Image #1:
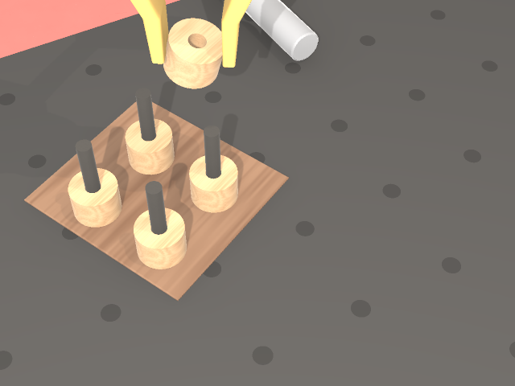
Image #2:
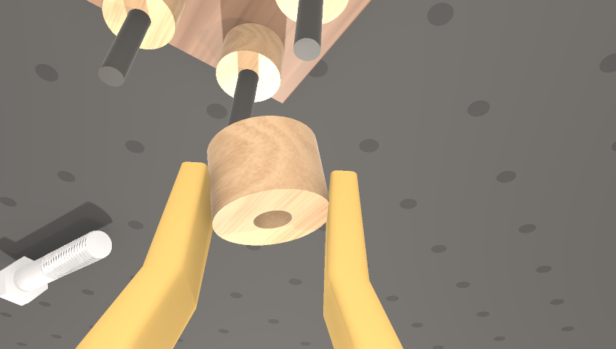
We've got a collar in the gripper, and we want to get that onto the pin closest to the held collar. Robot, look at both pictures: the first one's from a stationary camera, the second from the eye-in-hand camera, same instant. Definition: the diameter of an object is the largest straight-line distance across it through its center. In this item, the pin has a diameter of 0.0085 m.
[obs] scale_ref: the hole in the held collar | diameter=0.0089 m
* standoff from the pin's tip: 44.2 mm
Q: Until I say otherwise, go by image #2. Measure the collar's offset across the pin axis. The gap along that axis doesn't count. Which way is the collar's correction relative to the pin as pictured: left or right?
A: Right
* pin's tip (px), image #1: (211, 131)
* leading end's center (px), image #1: (190, 66)
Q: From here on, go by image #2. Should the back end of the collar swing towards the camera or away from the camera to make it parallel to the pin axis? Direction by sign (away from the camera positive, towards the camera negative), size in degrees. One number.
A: -7
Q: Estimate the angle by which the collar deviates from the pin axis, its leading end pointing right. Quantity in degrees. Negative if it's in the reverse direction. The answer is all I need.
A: -13
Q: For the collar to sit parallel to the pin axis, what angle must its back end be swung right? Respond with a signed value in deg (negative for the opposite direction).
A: -13
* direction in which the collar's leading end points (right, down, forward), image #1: [-0.22, 0.48, 0.85]
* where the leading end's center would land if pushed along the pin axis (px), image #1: (195, 128)
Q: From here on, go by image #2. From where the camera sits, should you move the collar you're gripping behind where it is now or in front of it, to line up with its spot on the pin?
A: Behind
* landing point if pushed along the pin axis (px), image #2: (278, 44)
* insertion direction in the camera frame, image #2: [0.05, -0.77, 0.64]
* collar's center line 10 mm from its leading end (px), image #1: (194, 53)
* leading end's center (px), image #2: (262, 149)
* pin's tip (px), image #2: (306, 49)
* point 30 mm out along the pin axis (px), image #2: (301, 116)
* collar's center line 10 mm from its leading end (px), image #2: (267, 184)
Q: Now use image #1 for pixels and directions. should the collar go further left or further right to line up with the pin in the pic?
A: further right
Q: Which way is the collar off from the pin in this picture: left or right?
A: left
